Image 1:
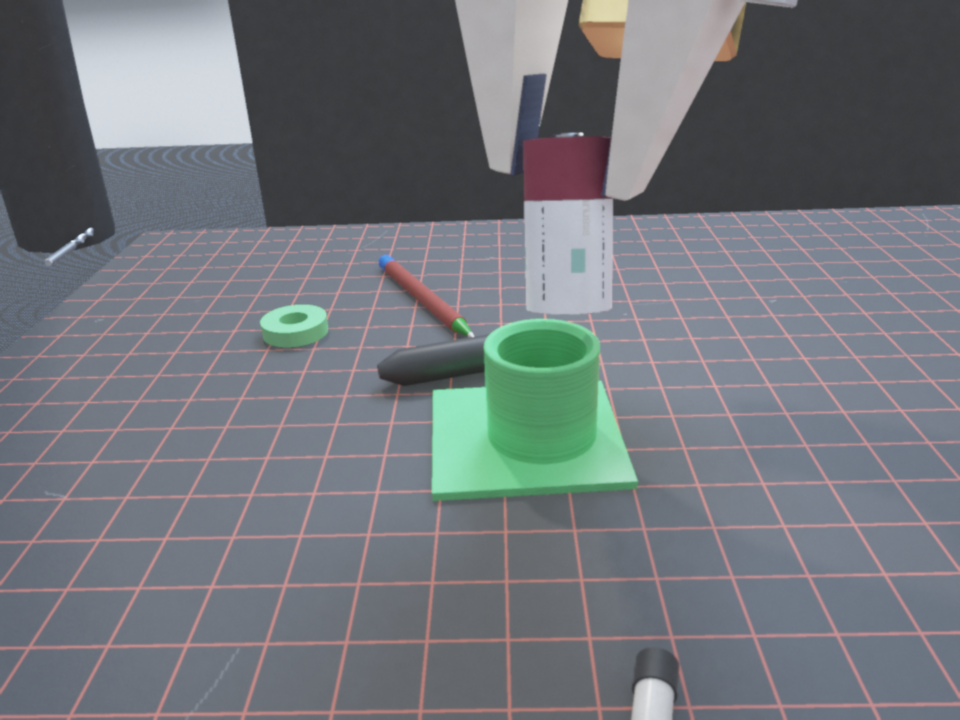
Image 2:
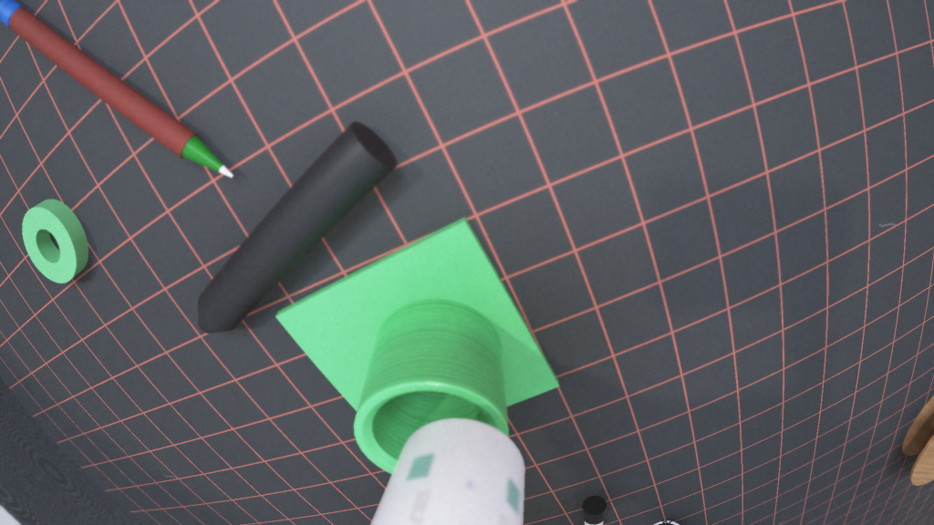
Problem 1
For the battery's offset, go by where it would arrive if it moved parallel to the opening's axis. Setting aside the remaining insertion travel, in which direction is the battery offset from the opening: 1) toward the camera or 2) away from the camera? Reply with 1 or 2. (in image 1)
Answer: 2
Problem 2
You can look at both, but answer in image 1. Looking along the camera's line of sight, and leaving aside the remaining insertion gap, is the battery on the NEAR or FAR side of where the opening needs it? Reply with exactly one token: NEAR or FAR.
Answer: FAR
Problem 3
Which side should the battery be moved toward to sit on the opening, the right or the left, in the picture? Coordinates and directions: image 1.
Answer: left
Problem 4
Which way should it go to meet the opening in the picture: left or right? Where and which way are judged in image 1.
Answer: Left
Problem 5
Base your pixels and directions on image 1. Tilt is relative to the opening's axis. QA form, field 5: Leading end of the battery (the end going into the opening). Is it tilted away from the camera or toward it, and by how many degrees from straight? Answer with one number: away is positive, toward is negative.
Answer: -16.2°
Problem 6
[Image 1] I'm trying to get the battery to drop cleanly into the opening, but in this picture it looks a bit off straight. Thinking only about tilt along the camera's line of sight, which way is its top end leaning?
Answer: Away from the camera
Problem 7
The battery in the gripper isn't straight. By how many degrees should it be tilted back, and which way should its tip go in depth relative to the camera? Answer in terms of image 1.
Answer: 16.2°, tip away from the camera
